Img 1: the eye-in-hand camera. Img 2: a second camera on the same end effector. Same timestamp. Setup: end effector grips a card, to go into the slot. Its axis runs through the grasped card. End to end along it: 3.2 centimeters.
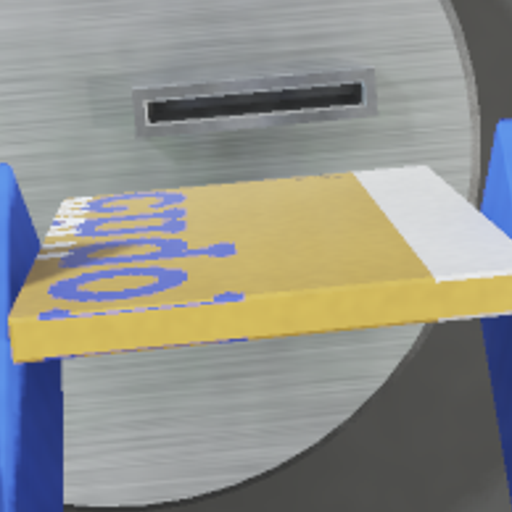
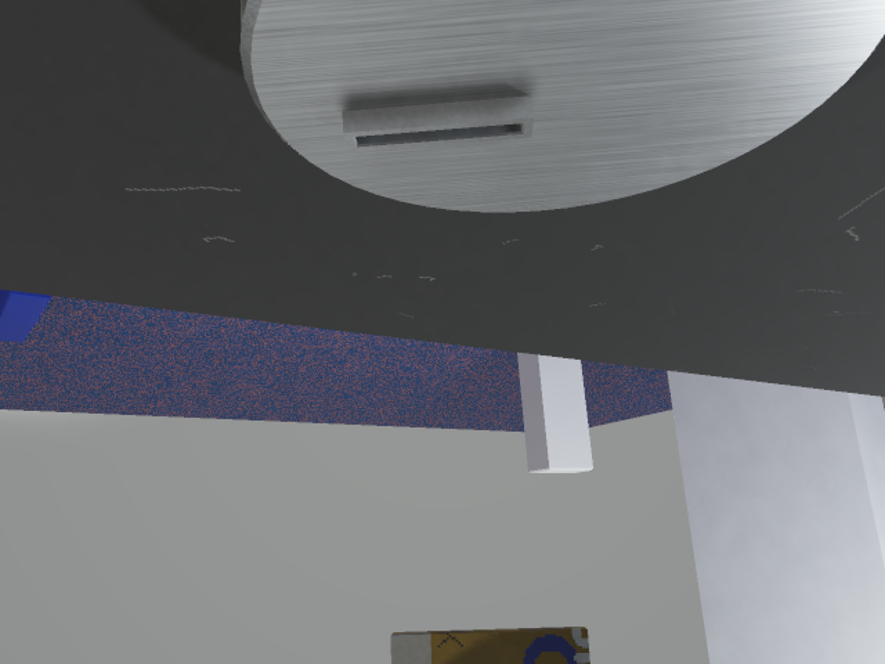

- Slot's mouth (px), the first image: (255, 103)
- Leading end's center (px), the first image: (247, 197)
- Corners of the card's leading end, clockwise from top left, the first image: (64, 198), (425, 164), (427, 195), (67, 229)
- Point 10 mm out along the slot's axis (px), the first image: (257, 112)
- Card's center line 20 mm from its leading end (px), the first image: (264, 259)
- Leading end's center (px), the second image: (488, 629)
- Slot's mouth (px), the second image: (439, 135)
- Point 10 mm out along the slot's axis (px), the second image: (443, 197)
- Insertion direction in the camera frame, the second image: [-0.06, -0.96, 0.27]
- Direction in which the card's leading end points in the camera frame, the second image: [-0.03, -0.96, 0.27]
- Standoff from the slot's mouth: 68 mm
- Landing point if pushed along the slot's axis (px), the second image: (451, 137)
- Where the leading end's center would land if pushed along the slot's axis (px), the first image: (238, 98)

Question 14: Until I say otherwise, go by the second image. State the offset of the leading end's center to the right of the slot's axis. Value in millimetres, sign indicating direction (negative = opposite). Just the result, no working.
2

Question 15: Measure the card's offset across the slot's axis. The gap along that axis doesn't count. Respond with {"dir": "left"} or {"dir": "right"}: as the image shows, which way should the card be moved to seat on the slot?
{"dir": "left"}

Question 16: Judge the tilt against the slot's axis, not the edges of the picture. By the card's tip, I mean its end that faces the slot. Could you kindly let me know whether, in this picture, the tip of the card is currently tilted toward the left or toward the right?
The tip is tilted toward the right.

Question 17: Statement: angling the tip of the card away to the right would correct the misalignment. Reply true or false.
false

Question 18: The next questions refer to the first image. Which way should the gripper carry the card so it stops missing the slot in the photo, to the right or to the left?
It should carry it to the right.
